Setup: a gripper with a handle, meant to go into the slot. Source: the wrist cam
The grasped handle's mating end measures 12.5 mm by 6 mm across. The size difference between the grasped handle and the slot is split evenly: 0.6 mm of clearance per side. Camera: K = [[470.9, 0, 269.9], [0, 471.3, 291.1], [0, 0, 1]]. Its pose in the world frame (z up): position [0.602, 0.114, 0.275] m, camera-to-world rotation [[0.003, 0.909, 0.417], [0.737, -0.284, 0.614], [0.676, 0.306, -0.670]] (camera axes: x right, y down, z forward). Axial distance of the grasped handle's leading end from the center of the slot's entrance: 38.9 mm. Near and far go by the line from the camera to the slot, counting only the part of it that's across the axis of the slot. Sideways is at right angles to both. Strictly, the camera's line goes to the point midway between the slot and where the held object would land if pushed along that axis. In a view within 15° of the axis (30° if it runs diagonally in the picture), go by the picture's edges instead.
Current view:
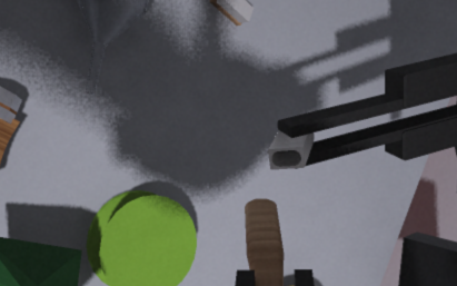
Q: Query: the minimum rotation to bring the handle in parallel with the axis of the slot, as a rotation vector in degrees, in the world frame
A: [14, 1, -4]
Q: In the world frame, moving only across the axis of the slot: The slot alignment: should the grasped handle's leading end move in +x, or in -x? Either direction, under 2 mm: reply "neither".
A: -x
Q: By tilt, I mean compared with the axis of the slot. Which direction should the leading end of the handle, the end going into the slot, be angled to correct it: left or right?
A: right
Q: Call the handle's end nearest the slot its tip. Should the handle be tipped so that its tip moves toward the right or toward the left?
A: Its tip should move toward the right.
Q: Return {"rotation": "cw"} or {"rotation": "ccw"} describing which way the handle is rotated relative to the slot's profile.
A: {"rotation": "cw"}
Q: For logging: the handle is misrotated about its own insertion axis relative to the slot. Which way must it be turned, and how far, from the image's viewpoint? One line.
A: counterclockwise 8 degrees
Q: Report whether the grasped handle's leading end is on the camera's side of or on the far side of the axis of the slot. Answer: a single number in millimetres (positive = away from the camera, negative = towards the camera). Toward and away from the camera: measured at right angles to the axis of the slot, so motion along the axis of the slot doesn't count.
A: +5.1
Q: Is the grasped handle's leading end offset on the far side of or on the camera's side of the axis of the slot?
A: Far side
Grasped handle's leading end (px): x=260, y=202
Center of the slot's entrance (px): x=286, y=158
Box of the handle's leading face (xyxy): [250, 198, 269, 207]
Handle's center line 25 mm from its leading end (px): x=263, y=236
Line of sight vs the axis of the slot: 22°
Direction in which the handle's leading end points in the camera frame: [-0.06, -0.61, 0.79]
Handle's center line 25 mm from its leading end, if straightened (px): x=245, y=233
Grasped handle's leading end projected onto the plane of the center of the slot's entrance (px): x=277, y=166
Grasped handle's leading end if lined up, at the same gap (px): x=270, y=194
